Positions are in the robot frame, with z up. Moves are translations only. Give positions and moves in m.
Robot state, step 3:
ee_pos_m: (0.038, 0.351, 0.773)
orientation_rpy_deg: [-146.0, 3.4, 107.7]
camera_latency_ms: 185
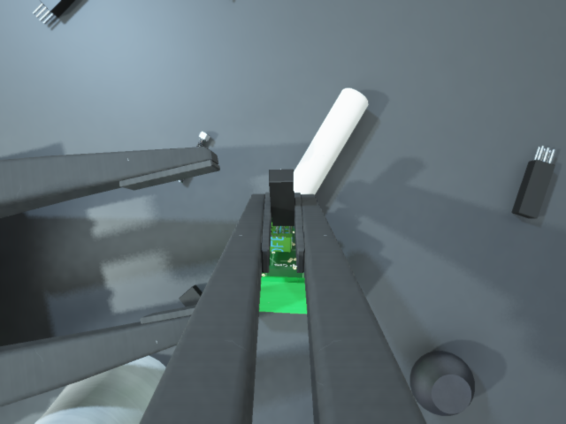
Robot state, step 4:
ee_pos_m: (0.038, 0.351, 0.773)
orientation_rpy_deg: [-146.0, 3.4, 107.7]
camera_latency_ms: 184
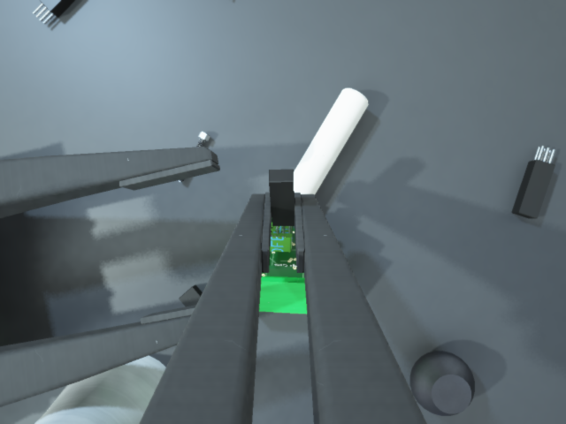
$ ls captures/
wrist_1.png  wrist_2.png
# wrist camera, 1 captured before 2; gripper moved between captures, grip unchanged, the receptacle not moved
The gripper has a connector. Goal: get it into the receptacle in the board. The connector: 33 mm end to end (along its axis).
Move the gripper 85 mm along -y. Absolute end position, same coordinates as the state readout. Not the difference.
(0.038, 0.266, 0.773)
